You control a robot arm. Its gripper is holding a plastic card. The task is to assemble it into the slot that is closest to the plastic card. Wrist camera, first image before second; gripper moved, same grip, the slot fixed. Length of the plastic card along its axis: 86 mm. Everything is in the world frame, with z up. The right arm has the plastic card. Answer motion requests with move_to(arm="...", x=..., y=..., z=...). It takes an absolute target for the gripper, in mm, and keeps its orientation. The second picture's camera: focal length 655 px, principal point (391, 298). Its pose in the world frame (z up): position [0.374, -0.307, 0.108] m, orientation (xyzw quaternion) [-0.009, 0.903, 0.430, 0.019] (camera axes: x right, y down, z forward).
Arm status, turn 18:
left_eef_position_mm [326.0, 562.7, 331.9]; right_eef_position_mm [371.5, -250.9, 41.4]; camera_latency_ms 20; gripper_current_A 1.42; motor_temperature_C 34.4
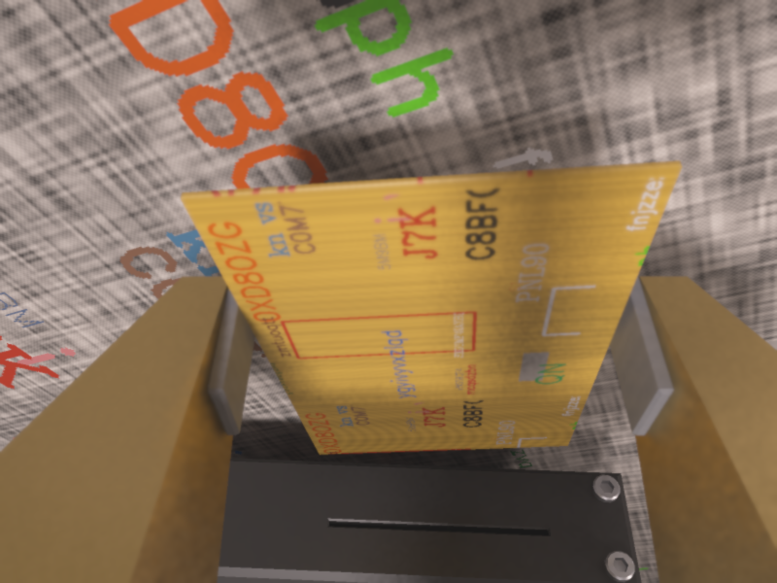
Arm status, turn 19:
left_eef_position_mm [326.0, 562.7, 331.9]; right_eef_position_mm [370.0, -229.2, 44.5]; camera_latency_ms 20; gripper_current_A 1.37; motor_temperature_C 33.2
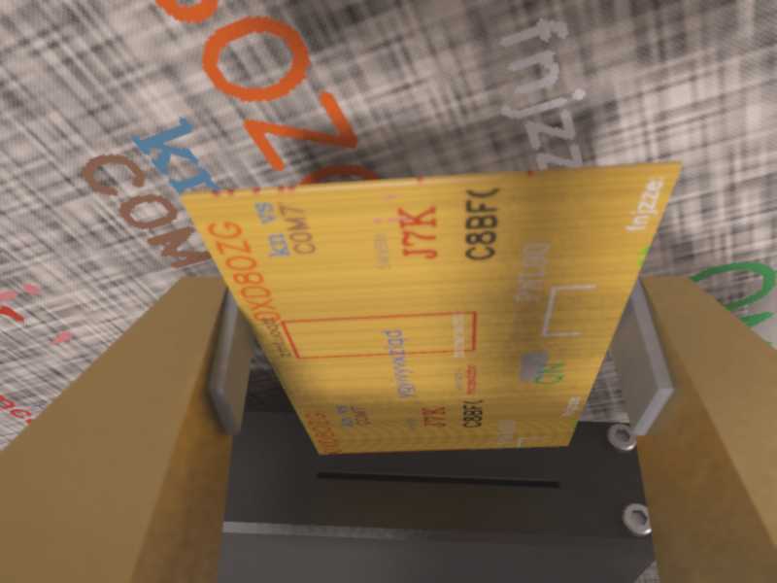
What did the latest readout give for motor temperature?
33.2 C
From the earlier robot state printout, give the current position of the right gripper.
[370.0, -229.2, 44.5]
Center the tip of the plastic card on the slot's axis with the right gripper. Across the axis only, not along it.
move_to(arm="right", x=370.5, y=-229.2, z=47.8)
